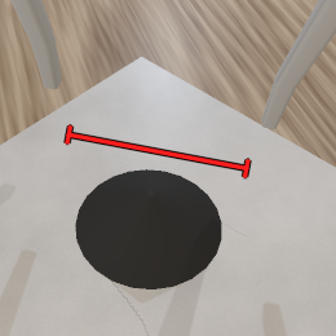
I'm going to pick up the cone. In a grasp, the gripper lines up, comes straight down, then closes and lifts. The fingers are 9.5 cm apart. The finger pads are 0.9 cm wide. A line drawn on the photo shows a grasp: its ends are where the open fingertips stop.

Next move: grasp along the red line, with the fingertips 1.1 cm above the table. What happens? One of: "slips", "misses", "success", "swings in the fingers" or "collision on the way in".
misses
